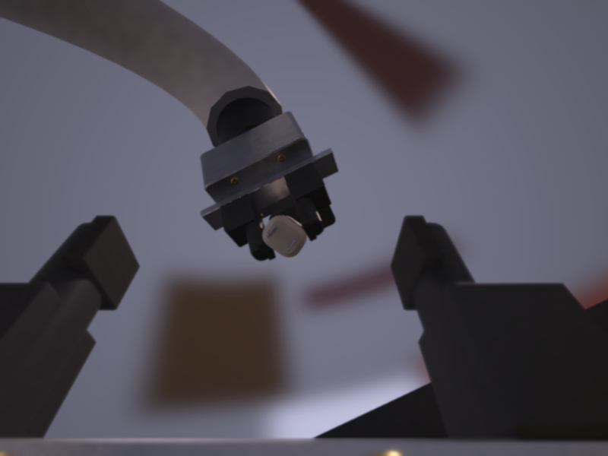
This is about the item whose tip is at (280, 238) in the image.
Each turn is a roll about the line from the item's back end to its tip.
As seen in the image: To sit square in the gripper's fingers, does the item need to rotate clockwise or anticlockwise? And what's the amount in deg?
30° clockwise
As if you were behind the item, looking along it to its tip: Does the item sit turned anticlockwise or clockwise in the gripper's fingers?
clockwise
